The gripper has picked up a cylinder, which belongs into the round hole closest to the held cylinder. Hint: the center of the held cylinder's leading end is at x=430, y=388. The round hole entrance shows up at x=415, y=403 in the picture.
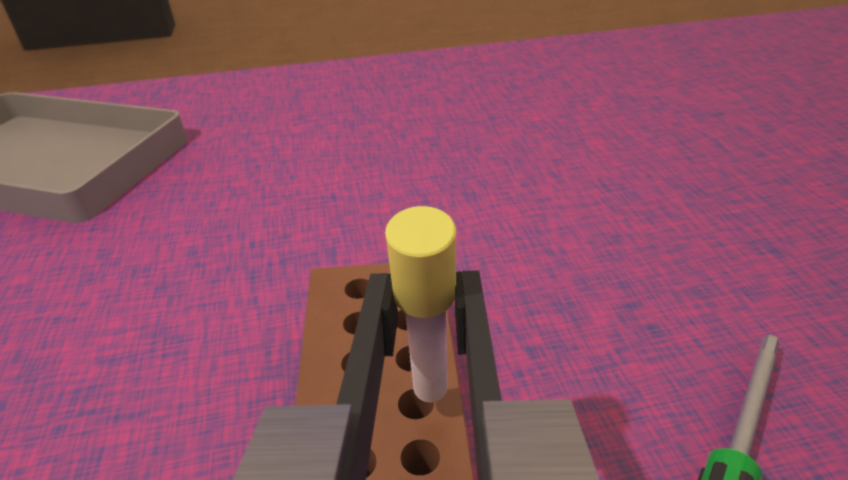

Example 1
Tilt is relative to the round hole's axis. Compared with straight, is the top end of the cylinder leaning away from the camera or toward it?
Toward
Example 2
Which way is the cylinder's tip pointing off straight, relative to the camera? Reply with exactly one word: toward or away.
away
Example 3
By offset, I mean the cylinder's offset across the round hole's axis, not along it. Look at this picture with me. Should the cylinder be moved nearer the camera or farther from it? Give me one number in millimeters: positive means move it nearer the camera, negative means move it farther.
-3.1 mm
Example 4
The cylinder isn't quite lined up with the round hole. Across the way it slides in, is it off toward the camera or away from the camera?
toward
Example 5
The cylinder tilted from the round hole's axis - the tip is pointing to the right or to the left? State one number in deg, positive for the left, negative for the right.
-1
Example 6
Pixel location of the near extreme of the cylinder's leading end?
x=431, y=400
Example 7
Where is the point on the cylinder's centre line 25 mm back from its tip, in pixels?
x=428, y=347
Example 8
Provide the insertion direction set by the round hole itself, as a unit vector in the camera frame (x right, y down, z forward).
[0.03, 0.78, 0.62]
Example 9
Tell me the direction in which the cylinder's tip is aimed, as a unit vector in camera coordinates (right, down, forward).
[0.04, 0.69, 0.73]
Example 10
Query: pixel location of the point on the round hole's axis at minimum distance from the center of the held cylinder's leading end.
x=414, y=382
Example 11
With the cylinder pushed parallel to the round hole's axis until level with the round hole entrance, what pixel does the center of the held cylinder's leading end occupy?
x=431, y=410
